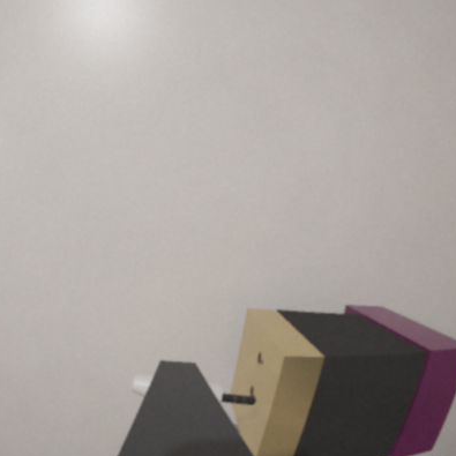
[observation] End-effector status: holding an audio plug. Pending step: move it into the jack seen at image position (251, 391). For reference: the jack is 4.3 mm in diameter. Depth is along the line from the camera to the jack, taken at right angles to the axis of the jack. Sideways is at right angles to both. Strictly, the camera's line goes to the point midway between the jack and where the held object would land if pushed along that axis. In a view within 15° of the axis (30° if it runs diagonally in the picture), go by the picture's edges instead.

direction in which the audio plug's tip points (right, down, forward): [0.98, 0.21, 0.02]
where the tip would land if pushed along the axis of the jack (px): [279, 401]
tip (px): [254, 400]
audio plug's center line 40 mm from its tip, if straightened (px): [145, 391]
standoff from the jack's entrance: 9.5 mm
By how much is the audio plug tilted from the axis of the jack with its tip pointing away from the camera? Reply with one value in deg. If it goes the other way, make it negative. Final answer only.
+3
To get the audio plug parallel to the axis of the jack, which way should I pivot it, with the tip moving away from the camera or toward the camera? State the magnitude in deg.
toward, 3 degrees
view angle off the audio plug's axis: 70 degrees
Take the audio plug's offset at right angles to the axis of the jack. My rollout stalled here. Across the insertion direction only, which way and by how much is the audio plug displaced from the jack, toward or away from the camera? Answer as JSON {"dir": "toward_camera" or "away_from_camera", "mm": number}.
{"dir": "toward_camera", "mm": 37.4}
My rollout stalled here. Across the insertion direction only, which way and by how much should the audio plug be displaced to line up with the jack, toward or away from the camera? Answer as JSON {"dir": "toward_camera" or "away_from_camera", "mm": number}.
{"dir": "away_from_camera", "mm": 37.4}
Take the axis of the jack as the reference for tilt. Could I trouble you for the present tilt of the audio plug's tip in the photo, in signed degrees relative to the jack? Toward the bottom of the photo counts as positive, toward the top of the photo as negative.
+3°
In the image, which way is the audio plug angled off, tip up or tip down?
Tip down
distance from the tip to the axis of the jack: 37.6 mm
